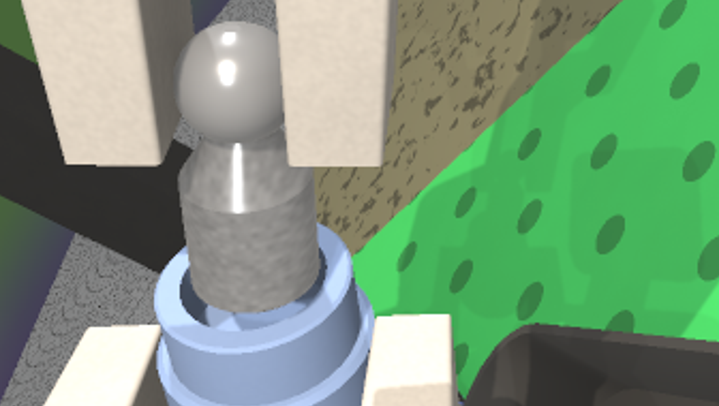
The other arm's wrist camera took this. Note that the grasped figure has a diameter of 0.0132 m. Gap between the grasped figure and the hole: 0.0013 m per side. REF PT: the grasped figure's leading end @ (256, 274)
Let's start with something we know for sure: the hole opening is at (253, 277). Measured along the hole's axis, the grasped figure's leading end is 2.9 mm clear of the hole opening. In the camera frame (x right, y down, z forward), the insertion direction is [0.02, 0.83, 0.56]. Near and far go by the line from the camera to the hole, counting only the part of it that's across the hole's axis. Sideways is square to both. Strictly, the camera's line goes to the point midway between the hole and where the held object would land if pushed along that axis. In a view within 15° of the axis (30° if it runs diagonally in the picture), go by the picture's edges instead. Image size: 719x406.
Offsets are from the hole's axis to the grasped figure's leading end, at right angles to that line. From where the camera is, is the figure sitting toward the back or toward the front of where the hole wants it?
front

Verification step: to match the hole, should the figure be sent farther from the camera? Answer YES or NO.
YES

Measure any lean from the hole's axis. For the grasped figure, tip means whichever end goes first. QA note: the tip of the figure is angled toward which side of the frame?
Left

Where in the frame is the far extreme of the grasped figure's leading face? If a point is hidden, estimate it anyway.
(248, 239)

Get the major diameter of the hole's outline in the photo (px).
151 px

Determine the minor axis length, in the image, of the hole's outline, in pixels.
97 px

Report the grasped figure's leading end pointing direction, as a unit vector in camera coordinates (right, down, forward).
[-0.05, 0.87, 0.49]

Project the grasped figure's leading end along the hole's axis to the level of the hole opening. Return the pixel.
(261, 293)

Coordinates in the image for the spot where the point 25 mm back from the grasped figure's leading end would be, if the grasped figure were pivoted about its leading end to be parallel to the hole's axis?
(212, 81)
